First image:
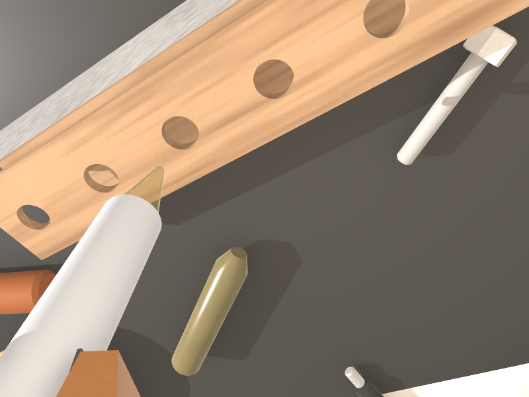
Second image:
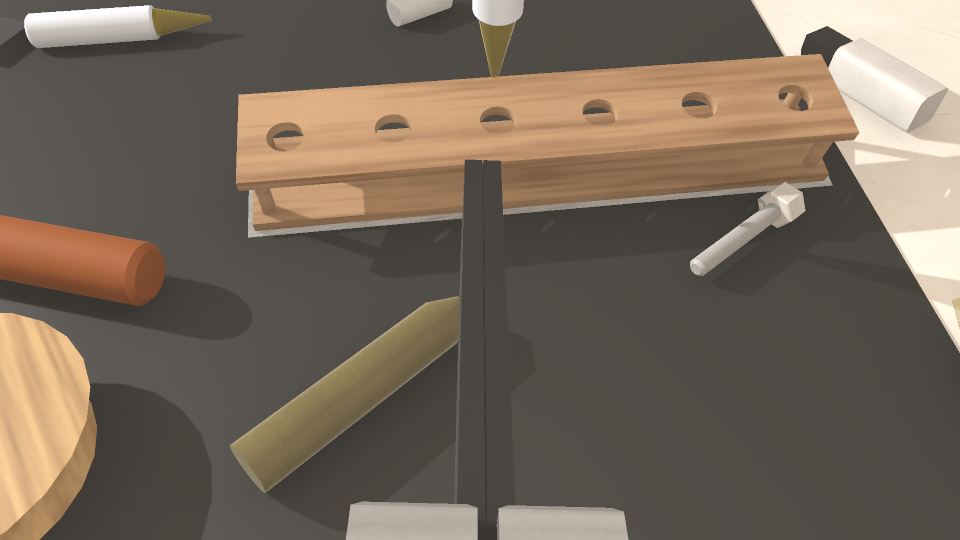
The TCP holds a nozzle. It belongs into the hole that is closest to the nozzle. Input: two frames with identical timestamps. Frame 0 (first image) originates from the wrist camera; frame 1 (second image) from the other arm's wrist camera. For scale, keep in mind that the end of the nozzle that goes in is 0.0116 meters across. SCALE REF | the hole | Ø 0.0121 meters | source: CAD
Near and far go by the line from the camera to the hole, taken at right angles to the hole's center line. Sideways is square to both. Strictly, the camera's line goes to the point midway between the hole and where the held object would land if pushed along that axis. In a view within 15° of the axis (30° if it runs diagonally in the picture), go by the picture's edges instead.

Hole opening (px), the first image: (180, 133)
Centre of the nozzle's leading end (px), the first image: (160, 169)
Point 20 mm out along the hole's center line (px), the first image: (167, 167)
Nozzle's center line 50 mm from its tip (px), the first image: (85, 302)
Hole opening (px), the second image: (498, 120)
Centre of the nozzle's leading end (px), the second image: (494, 75)
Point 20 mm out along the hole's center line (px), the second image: (502, 76)
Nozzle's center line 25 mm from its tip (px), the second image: (497, 6)
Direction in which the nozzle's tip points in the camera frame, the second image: [-0.02, 0.56, 0.82]
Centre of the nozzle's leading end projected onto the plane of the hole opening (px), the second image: (491, 119)
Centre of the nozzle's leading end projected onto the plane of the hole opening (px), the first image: (173, 135)
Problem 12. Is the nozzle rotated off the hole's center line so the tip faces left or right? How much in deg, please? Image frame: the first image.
Right, 4°
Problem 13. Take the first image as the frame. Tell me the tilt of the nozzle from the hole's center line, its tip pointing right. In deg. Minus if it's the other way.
4
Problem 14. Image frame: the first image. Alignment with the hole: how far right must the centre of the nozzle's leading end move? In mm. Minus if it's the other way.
1.8
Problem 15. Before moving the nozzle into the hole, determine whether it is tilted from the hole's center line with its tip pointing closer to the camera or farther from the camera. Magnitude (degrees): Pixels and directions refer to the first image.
Farther, 2°
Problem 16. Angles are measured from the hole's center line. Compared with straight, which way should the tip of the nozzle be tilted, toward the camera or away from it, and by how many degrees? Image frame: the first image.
Toward the camera, 2°
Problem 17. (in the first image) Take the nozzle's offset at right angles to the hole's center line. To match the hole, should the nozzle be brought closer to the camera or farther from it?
Closer
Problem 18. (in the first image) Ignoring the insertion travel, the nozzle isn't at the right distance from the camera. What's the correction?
Bring it closer to the camera.
